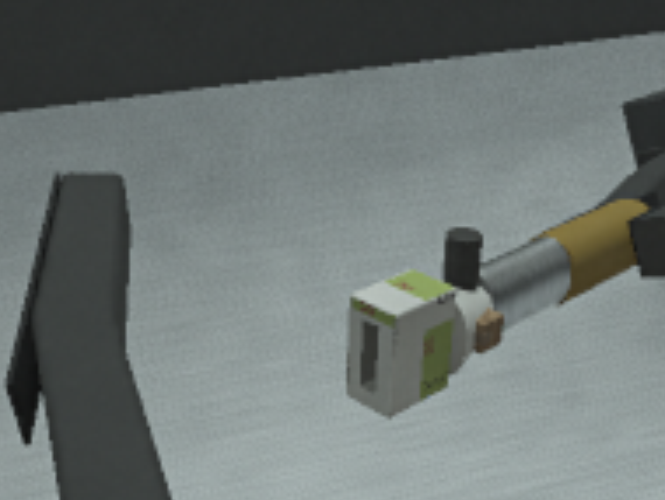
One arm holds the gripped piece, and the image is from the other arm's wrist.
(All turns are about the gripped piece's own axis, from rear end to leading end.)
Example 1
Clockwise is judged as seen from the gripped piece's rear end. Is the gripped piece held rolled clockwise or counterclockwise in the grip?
Counterclockwise

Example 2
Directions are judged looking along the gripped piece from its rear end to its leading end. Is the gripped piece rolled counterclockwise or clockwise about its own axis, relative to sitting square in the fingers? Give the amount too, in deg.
24 deg counterclockwise

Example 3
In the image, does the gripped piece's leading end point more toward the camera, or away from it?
Toward

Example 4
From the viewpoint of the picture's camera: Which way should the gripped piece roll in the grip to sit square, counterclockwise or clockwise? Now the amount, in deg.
24 deg counterclockwise
